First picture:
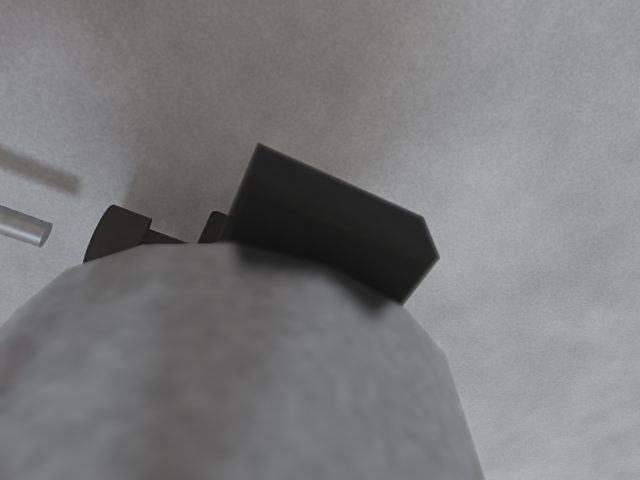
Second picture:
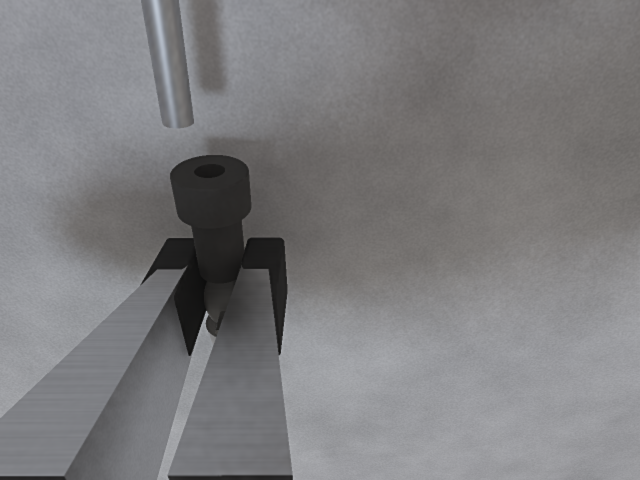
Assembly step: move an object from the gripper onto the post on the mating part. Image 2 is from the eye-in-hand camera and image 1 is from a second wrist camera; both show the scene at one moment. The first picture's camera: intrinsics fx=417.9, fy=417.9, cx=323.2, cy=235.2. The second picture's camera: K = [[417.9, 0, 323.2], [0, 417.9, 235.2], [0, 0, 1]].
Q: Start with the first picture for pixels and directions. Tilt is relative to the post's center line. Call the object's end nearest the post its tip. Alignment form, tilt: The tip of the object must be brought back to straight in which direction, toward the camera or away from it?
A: The tip must be brought back 2° toward the camera.
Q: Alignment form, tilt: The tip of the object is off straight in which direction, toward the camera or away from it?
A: The tip is off straight by 2° away from the camera.
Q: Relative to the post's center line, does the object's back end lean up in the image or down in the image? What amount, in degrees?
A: 1° up
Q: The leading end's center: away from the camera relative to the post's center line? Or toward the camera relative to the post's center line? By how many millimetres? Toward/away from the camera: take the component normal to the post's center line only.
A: 3.3 mm toward
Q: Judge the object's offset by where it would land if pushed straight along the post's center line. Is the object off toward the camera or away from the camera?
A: toward the camera
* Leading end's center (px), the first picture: (98, 236)
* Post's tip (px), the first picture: (46, 235)
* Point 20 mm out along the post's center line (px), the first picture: (136, 267)
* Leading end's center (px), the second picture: (209, 170)
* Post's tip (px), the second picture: (178, 122)
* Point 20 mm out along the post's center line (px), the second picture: (191, 209)
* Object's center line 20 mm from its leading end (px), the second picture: (220, 247)
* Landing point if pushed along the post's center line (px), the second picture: (204, 124)
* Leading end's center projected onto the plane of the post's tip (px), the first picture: (50, 218)
